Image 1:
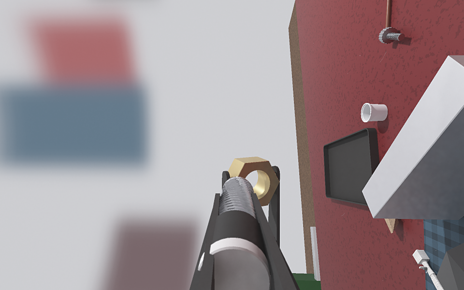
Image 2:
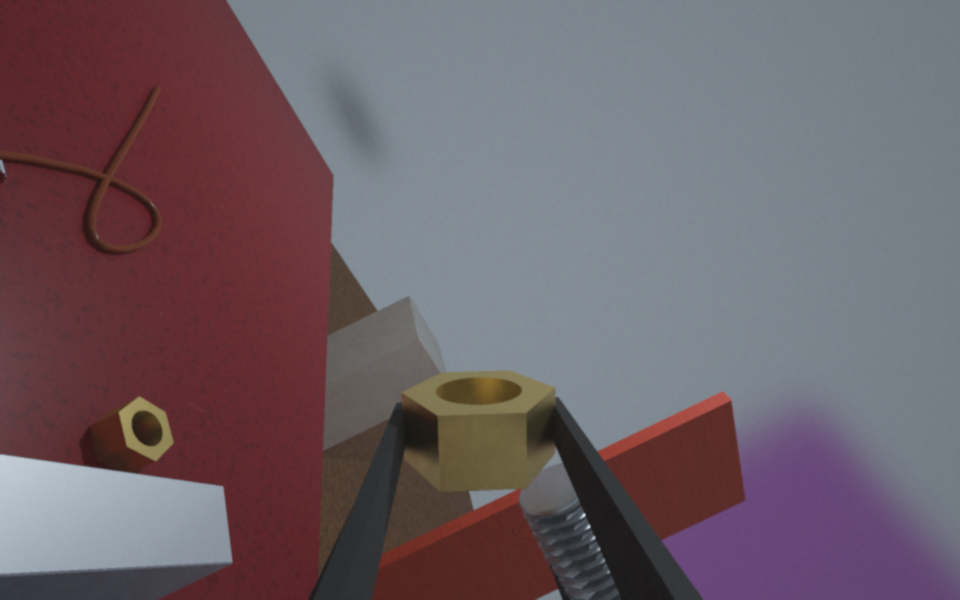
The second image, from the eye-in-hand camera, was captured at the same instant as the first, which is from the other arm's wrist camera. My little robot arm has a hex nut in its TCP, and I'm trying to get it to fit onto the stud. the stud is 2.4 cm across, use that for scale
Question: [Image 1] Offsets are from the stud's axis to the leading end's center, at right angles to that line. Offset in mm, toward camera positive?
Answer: -1.8 mm
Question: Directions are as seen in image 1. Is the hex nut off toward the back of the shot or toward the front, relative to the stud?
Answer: Toward the back
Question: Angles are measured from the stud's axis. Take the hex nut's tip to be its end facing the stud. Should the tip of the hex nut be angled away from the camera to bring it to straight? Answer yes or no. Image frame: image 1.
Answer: no
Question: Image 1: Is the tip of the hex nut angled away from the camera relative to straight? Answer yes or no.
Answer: yes
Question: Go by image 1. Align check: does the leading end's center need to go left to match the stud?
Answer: Yes
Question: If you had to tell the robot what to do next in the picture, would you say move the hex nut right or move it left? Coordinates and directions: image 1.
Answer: I'd say move it left.
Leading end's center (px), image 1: (256, 185)
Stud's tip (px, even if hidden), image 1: (237, 191)
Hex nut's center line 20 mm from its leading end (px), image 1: (246, 178)
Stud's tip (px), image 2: (552, 485)
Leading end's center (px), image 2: (480, 457)
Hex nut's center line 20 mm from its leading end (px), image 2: (478, 391)
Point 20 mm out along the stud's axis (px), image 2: (524, 428)
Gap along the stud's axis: 18.2 mm
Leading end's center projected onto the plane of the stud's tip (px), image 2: (506, 508)
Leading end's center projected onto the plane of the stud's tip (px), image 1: (258, 192)
